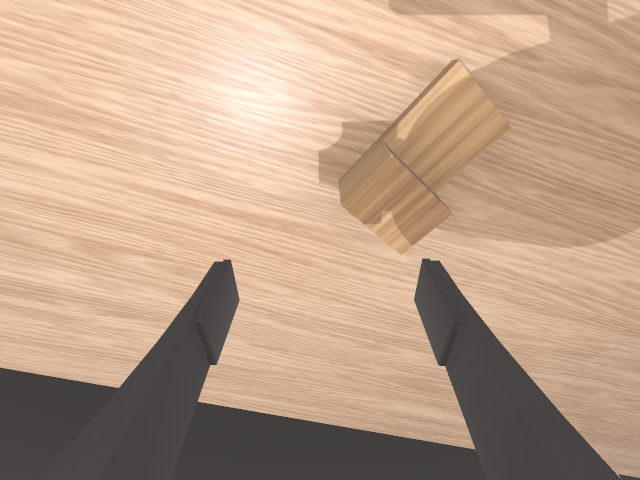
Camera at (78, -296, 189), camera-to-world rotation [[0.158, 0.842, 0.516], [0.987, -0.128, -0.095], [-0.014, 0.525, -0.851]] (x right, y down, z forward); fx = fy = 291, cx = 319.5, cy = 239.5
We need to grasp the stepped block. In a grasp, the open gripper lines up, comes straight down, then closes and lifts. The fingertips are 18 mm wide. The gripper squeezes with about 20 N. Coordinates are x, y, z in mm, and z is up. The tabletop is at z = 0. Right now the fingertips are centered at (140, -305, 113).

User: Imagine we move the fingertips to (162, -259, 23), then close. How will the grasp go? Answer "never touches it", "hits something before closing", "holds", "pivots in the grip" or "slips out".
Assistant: hits something before closing

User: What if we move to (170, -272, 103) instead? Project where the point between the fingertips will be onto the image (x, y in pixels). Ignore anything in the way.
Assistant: (415, 310)

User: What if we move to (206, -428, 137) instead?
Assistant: (61, 470)

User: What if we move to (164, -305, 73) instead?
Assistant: (334, 266)
